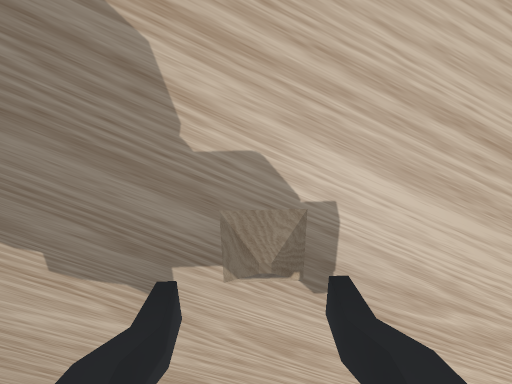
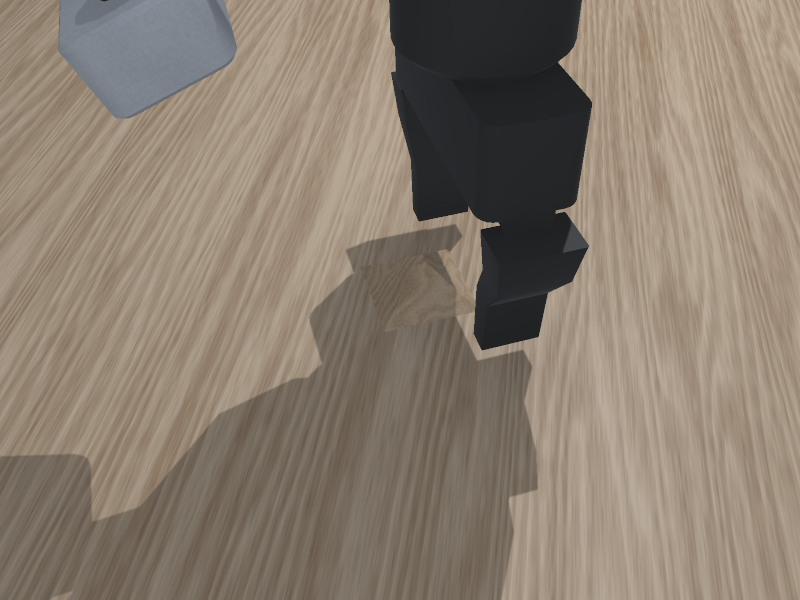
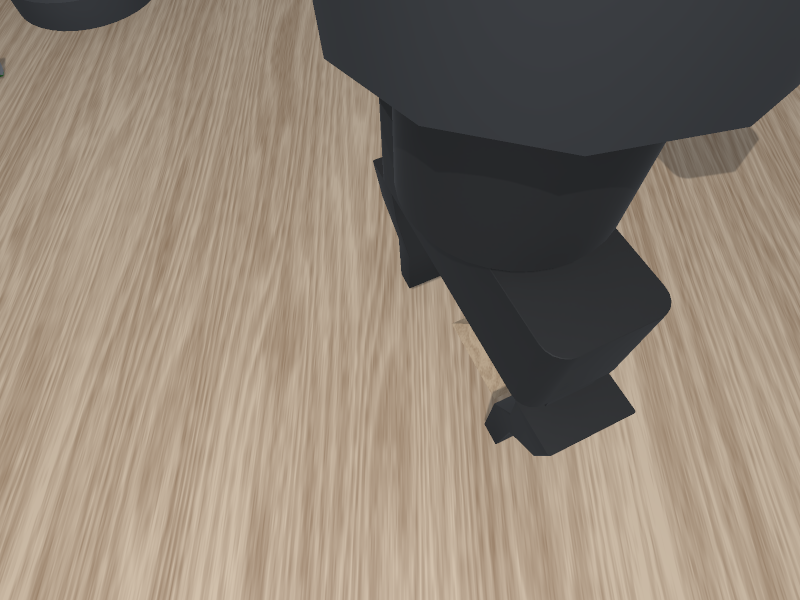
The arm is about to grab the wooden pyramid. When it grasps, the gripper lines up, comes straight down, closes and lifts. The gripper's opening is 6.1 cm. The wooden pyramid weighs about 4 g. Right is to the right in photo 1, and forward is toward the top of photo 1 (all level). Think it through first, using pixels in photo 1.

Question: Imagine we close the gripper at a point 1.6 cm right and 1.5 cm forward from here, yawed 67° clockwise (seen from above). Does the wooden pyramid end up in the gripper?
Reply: Open fingertips: [263, 204] and [320, 321]
Their height above the table: 1.0 cm
Way in: clear.
The fingers overlap it by 0.4 cm from their tips.
They meet a corner or a slope.
That's too steep for friction to hold.
Answer: No
